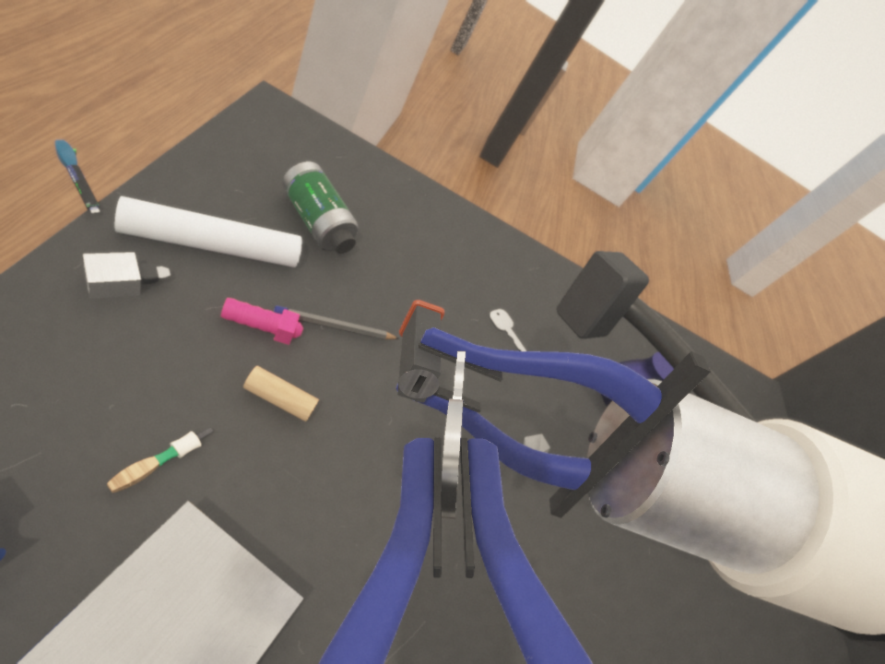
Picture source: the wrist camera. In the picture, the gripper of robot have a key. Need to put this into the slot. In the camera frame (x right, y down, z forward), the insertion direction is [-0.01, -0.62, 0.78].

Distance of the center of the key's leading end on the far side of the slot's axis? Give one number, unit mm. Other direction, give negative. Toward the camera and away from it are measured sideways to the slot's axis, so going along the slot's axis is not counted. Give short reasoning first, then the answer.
Tip at (461, 353), slot at (418, 384)
Gap along the axis ≈ 7.8 mm
Pushed straight in, it lands at (460, 338)
Its miss has a component of 45.9 px nearer to the camera
Scale that way ≈ 2.23 px/mm
Offset = 45.9 / 2.23 = 20.6 mm
So: -20.6

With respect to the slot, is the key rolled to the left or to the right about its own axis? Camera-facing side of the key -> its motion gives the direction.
Left

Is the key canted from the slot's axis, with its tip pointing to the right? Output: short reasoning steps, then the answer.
Tip at (461, 353)
50 mm back along its center line: (450, 473)
If it were straight, that would be at (468, 492)
The difference has a component of 18.4 px to the left
At about 4.3 px/mm, that's 18.4 / 4.3 = 4.3 mm
Its tail end leans asin(4.3 / 50) = 5° that way, so its tip points to the right
So: Yes

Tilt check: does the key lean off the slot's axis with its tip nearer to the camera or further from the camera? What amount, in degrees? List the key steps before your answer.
Tip at (461, 353)
50 mm back along its center line: (450, 473)
If it were straight, that would be at (468, 492)
The difference has a component of 17.2 px nearer to the camera
At about 2.6 px/mm, that's 17.2 / 2.6 = 6.6 mm
Its tail end leans asin(6.6 / 50) = 8° that way, so its tip points further from the camera
So: Further, 8 degrees
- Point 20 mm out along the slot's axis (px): (416, 428)
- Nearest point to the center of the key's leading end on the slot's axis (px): (418, 400)
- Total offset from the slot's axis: 24.9 mm
